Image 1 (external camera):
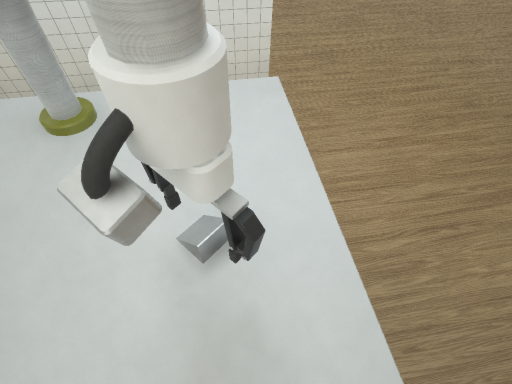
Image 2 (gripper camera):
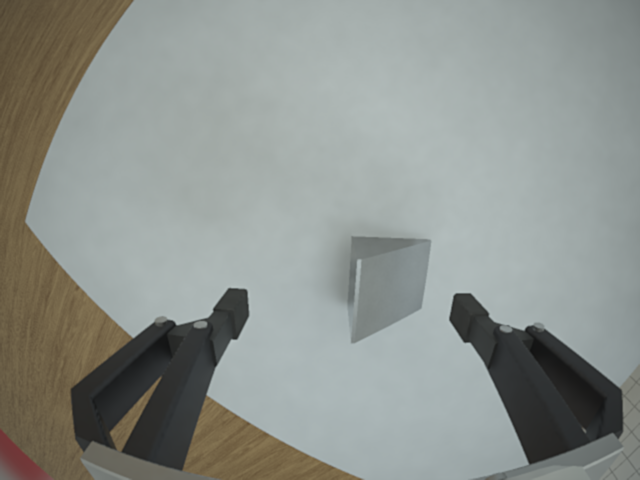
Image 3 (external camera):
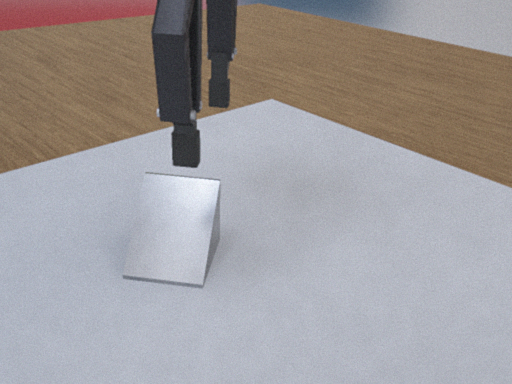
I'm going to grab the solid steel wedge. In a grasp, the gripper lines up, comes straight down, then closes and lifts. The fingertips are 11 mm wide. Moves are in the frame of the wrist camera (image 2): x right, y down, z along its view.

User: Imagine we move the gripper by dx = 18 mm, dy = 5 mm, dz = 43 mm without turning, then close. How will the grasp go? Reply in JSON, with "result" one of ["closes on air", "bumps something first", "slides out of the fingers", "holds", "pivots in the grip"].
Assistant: {"result": "pivots in the grip"}

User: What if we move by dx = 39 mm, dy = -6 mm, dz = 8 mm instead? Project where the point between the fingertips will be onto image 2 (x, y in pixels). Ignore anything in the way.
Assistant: [435, 288]

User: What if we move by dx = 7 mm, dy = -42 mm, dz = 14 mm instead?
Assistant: [365, 209]

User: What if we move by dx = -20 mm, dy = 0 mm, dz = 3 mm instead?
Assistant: [303, 306]

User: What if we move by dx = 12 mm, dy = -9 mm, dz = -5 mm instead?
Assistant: [384, 287]

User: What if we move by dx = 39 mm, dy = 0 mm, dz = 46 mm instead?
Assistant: [411, 289]

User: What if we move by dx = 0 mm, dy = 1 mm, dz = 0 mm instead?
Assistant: [352, 310]

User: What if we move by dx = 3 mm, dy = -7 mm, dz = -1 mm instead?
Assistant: [360, 291]
